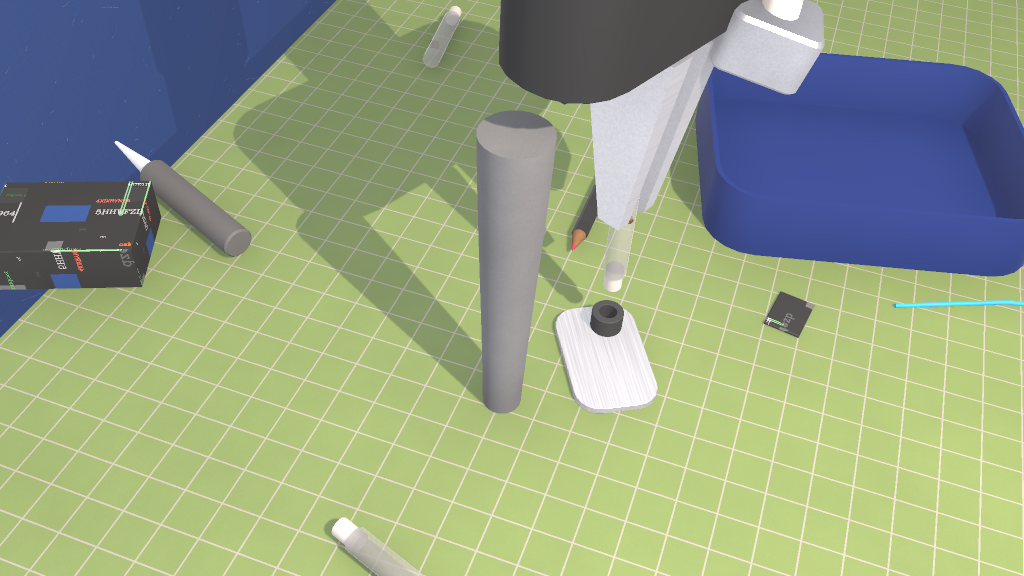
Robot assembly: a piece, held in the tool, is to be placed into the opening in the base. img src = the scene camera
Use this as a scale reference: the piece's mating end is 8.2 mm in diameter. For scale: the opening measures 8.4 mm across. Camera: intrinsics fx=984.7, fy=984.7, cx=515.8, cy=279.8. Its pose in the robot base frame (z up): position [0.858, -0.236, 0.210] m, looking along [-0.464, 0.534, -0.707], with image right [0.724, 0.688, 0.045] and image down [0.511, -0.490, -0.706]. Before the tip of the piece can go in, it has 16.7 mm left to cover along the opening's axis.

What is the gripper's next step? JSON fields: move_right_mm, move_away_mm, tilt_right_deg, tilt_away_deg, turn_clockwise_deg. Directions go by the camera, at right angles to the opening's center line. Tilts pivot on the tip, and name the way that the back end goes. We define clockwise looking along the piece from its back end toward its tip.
{"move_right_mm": 0.0, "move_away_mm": 0.0, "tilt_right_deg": 0, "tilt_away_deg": 0, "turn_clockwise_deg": 0}
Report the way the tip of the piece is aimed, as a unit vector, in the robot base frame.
[0.00, 0.00, -1.00]
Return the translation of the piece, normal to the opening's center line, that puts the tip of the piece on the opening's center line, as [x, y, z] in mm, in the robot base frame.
[0.0, 0.0, 0.0]
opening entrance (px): (608, 311)
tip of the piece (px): (612, 285)
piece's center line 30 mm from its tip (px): (620, 237)
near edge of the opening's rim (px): (607, 317)
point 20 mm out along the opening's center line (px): (613, 280)
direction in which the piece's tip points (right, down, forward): [-0.05, 0.71, 0.71]
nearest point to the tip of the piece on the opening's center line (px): (612, 285)
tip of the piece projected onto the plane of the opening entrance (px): (608, 311)
